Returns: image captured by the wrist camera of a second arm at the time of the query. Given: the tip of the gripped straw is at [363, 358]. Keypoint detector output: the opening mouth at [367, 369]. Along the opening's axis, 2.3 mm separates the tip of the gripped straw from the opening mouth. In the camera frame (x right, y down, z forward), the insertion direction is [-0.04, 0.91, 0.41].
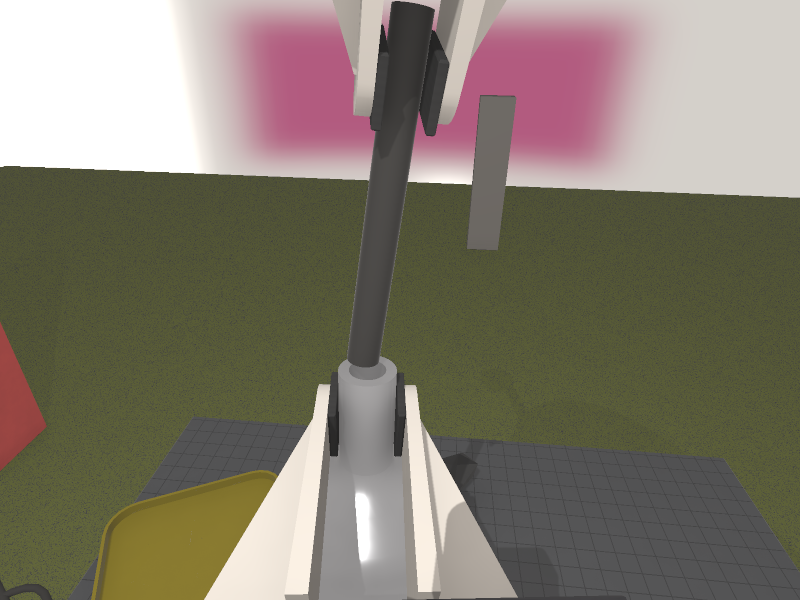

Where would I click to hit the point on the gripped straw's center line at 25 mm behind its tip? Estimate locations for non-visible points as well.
[374, 276]
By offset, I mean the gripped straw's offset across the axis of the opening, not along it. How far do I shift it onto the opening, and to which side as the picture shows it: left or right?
1.3 mm to the right
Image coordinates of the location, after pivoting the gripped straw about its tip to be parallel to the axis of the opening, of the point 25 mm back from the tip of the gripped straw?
[363, 275]
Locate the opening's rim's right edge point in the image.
[386, 369]
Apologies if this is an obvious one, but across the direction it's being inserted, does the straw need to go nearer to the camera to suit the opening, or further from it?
nearer
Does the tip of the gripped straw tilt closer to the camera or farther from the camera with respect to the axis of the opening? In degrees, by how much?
1° farther
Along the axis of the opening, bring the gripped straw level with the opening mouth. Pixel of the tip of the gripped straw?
[363, 365]
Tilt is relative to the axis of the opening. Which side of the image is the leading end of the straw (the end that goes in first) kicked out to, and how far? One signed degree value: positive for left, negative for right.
7°
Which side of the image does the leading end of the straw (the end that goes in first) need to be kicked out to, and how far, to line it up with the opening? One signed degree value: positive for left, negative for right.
-7°
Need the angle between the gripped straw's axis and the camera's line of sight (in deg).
58
